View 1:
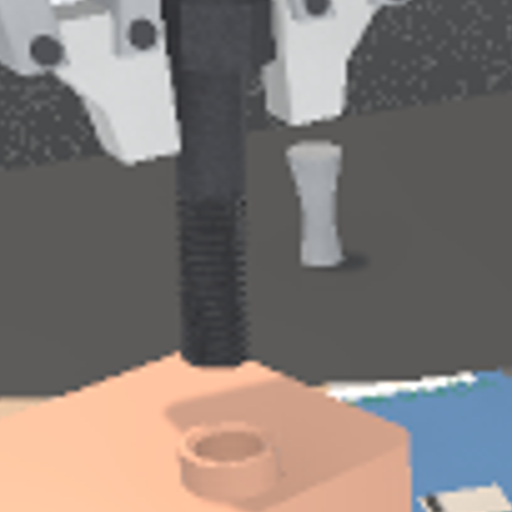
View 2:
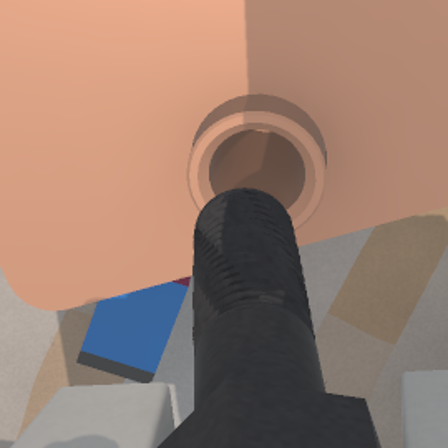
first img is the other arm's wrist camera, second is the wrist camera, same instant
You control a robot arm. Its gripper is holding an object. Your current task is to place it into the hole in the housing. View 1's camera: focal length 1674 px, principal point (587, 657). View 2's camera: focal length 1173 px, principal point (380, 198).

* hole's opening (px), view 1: (228, 440)
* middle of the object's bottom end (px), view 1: (214, 358)
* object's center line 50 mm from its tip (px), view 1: (208, 65)
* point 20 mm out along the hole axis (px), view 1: (216, 338)
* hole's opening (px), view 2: (256, 178)
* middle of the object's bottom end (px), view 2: (243, 232)
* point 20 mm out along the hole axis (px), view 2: (248, 243)
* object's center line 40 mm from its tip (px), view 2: (261, 415)
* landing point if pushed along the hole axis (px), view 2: (250, 179)
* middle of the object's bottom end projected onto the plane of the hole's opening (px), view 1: (224, 442)

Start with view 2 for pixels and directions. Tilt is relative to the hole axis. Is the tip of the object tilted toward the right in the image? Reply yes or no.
no

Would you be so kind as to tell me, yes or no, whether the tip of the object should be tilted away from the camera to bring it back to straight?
No
